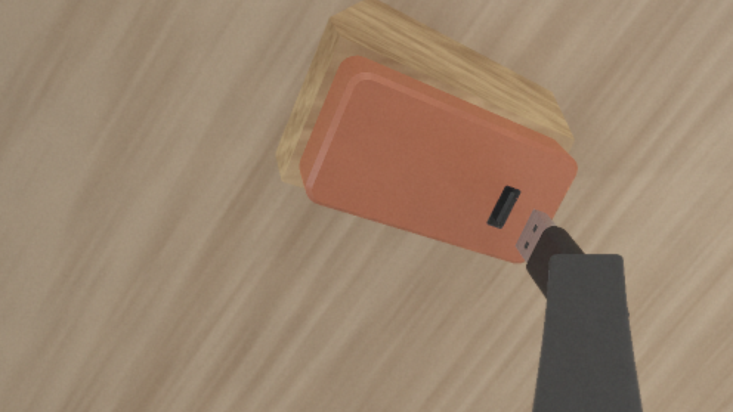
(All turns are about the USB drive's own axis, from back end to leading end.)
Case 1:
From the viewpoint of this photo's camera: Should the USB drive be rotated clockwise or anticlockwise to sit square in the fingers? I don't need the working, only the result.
anticlockwise
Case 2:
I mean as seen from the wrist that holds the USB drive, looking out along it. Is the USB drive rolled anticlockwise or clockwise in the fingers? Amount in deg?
30.3 deg clockwise
